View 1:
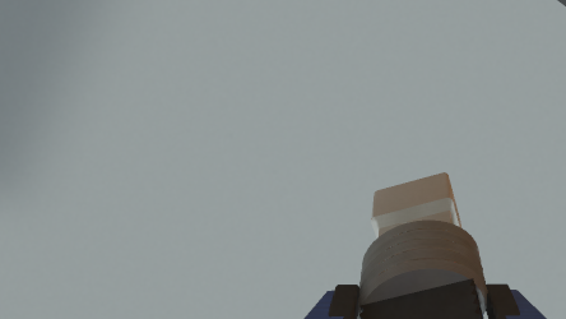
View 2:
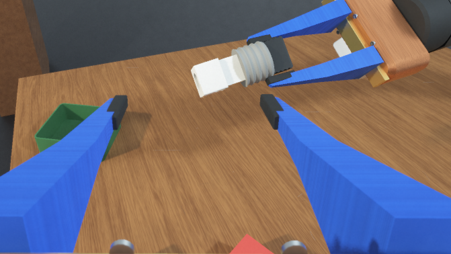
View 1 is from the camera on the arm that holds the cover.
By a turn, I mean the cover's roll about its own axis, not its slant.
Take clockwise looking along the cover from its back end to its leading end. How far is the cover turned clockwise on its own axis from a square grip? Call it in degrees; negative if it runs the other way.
-15
